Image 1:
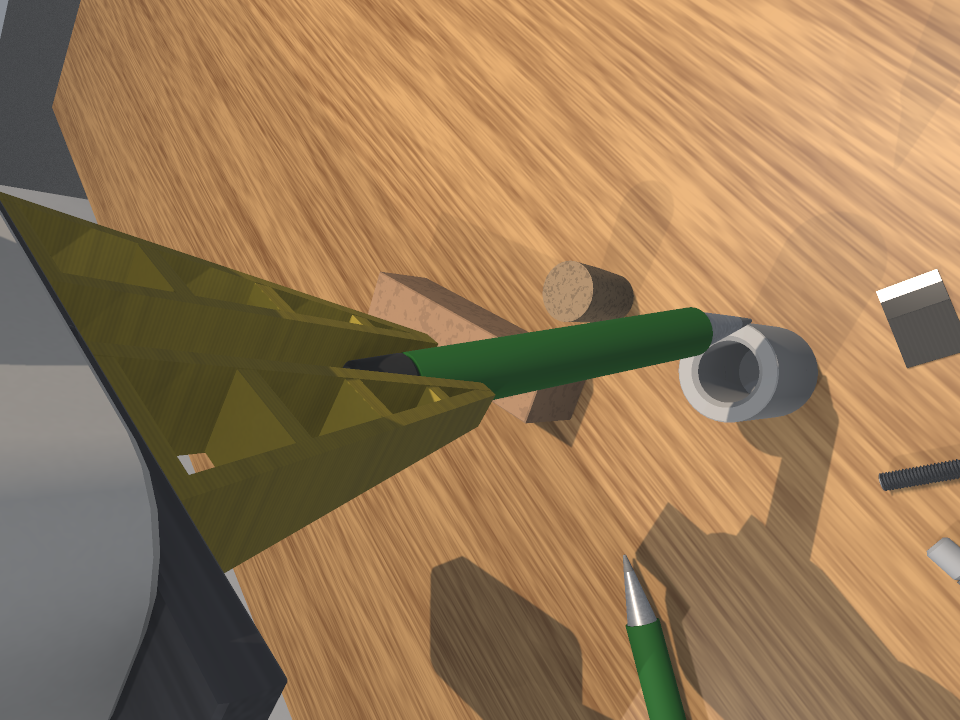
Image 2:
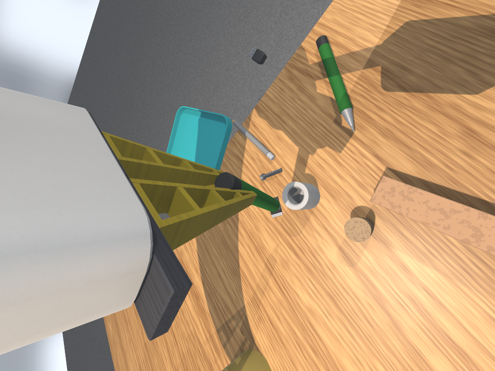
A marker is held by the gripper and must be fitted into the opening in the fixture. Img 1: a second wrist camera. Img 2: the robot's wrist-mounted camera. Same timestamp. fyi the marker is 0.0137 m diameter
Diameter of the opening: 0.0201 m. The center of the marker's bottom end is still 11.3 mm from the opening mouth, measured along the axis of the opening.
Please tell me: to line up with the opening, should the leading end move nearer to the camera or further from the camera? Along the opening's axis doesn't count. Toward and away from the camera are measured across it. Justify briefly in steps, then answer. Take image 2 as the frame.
Image 2: leading end at (280, 208), opening at (294, 195)
Image 1: leading end at (749, 320), opening at (725, 371)
Let g be the gap along the axis, d the offset away from image 2's camera, and s the offset downward in image 2
s ≈ 14.6 mm
In image 2 it looks 15.5 mm out along the axis: 0.42 g + 0.9 d - 0.06 s = 15.5
In image 1 it looks -6.7 mm out along the axis: 0.39 g - 0.92 d + 0.04 s = -6.7
Solving: g = 11.5 mm, d = 12.8 mm
Answer: nearer
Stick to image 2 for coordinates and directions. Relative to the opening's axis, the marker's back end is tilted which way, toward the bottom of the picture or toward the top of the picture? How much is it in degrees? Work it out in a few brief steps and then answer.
Leading end at (280, 208)
50 mm back along its center line: (266, 202)
If it were straight, that would be at (254, 209)
The difference has a component of 7.7 px toward the top of the picture
At about 1.06 px/mm, that's 7.7 / 1.06 = 7.3 mm
Its back end leans asin(7.3 / 50) = 8° that way, so its leading end points toward the bottom of the picture
Answer: 8 deg up
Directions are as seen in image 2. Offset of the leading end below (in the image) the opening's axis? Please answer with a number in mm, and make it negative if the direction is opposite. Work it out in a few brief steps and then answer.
Leading end at (280, 208), opening at (294, 195)
Gap along the axis ≈ 11.3 mm
Pushed straight in, it lands at (284, 208)
Its miss has a component of 12.5 px toward the bottom of the picture
Scale that way ≈ 0.86 px/mm
Offset = 12.5 / 0.86 = 14.5 mm
Answer: 14.5
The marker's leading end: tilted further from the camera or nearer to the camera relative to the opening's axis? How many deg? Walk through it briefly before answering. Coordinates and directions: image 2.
Leading end at (280, 208)
50 mm back along its center line: (266, 202)
If it were straight, that would be at (254, 209)
The difference has a component of 10.2 px nearer to the camera
At about 0.88 px/mm, that's 10.2 / 0.88 = 11.6 mm
Its back end leans asin(11.6 / 50) = 13° that way, so its leading end points further from the camera
Answer: 13 deg further
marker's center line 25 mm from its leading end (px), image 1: (695, 330)
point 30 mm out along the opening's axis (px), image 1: (682, 371)
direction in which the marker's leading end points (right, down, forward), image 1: [0.83, -0.15, 0.54]
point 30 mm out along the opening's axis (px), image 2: (282, 195)
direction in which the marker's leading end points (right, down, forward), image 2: [0.40, 0.21, 0.89]
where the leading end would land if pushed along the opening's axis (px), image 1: (764, 322)
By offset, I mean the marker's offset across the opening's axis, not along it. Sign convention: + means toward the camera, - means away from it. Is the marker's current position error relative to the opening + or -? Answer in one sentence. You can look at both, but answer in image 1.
The error is +.
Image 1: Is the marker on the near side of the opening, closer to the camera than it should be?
Yes
